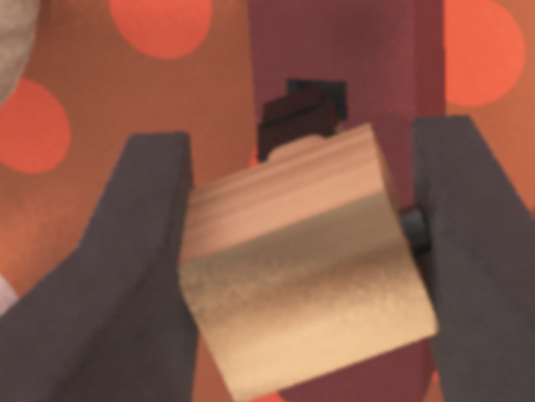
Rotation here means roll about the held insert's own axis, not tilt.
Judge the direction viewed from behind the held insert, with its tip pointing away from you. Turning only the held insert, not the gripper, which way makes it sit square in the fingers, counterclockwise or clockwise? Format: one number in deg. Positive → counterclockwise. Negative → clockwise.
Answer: -18
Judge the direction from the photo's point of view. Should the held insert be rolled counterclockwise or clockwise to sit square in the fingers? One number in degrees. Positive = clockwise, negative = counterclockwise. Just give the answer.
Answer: 18
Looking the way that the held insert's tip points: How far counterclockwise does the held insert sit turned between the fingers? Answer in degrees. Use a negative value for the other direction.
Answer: 18
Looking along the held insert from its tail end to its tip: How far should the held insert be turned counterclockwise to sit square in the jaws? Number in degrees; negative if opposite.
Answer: -18
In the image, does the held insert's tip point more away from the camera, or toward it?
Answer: Away
